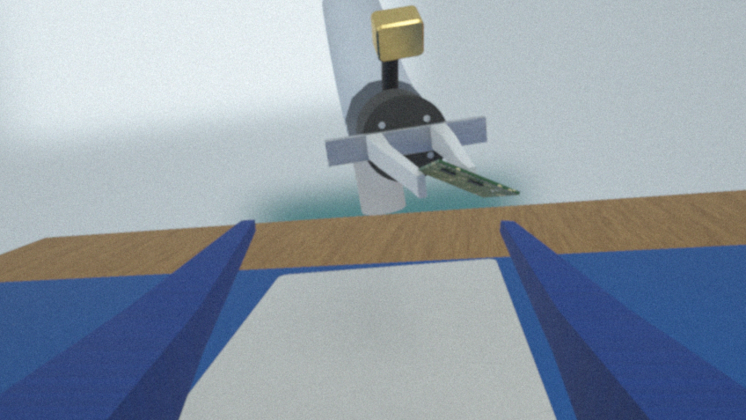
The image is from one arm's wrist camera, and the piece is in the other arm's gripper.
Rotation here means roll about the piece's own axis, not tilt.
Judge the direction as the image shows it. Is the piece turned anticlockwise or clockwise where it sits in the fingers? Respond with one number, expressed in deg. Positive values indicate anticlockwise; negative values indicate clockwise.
-31
